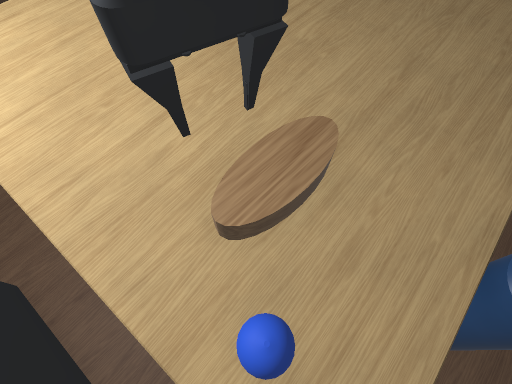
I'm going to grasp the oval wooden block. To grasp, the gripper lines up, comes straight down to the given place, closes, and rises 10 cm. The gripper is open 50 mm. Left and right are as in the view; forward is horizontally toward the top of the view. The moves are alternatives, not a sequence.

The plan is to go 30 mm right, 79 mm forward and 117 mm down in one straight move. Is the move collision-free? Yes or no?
Yes

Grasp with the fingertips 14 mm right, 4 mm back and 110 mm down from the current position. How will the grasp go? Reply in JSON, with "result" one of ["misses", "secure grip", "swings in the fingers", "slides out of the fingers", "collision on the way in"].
{"result": "collision on the way in"}
